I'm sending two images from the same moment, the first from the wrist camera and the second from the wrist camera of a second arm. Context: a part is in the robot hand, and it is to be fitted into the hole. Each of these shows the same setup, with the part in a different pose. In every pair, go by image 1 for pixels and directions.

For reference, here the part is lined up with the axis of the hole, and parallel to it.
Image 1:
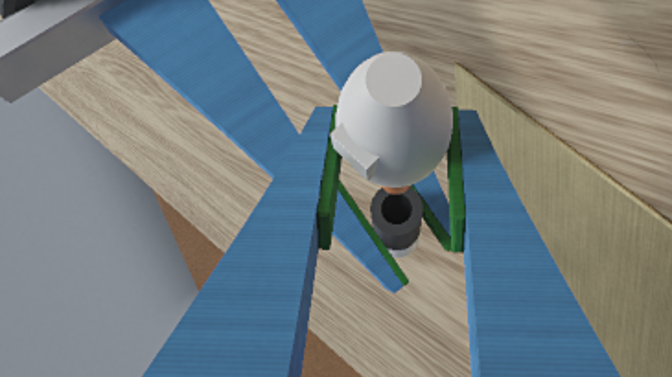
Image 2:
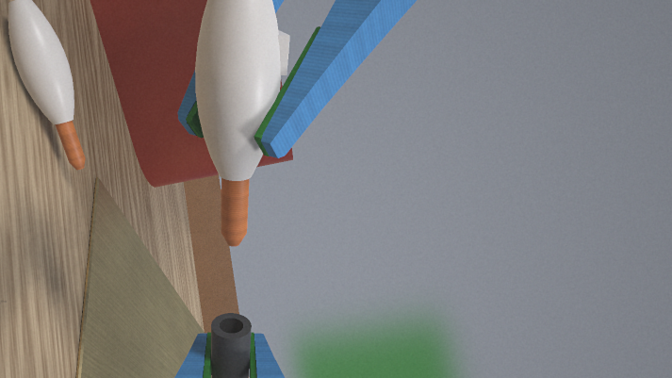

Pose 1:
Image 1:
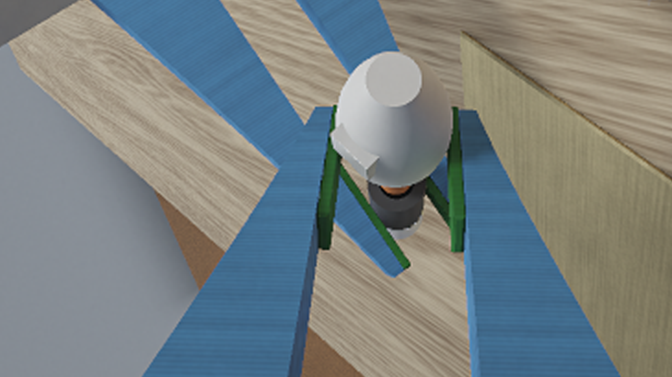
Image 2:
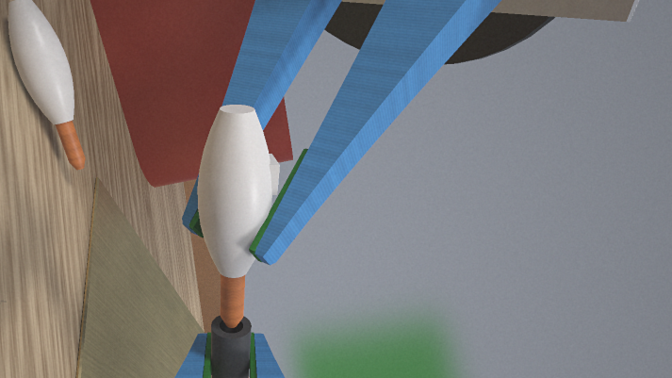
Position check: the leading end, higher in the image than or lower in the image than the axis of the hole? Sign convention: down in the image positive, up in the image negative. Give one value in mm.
0.0

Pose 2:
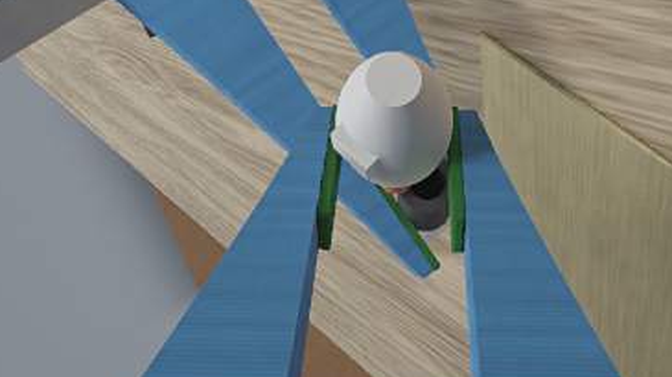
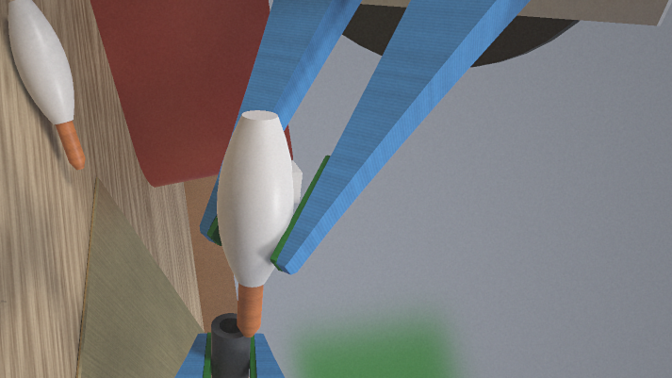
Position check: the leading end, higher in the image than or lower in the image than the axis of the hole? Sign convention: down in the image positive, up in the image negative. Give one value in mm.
-0.2

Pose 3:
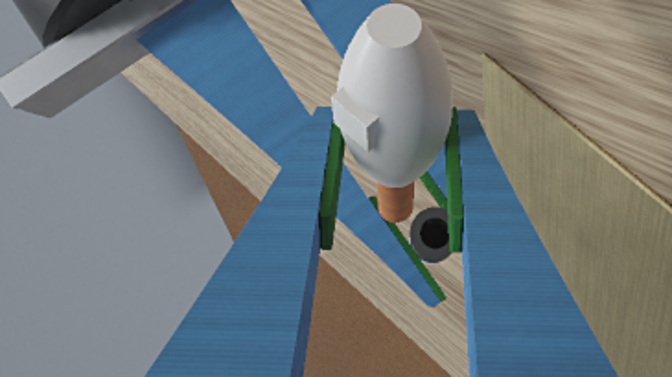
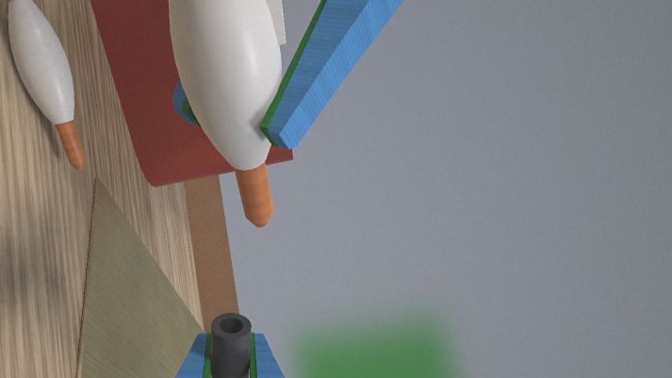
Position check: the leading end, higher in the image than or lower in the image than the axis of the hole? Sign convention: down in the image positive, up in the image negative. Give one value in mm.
-0.8

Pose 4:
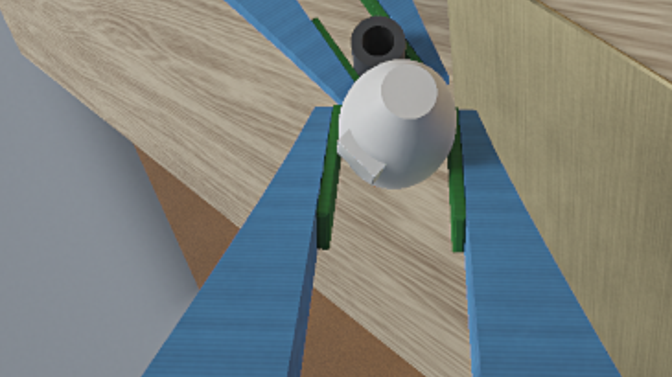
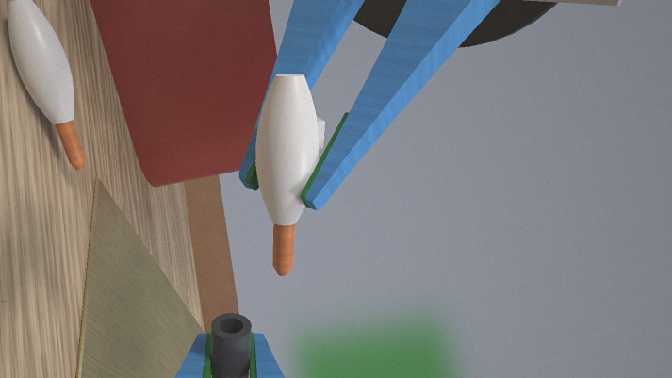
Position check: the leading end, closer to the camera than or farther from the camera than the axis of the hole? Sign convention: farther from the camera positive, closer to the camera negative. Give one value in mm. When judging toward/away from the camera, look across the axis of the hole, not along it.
-20.7
